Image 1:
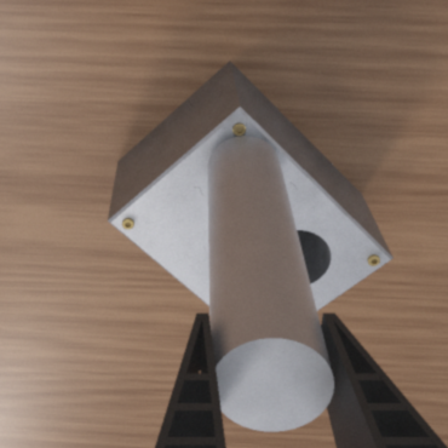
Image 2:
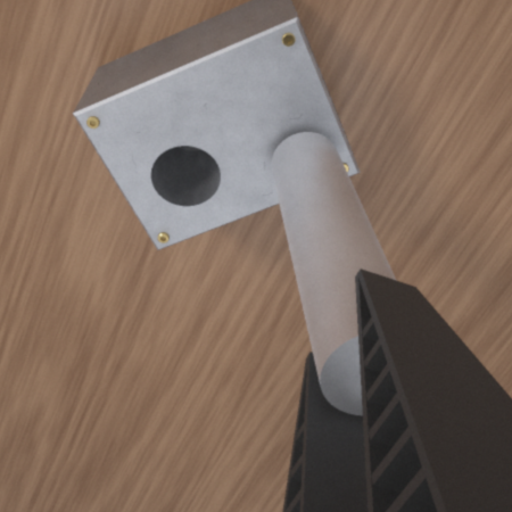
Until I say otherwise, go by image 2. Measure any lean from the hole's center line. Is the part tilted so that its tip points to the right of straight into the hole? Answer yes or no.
no
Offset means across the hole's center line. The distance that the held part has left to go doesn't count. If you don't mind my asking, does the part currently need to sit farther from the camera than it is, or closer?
farther
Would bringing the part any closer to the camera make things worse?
Yes
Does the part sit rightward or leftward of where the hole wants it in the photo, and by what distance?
Rightward, 44 mm
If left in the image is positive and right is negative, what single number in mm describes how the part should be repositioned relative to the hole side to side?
+44 mm
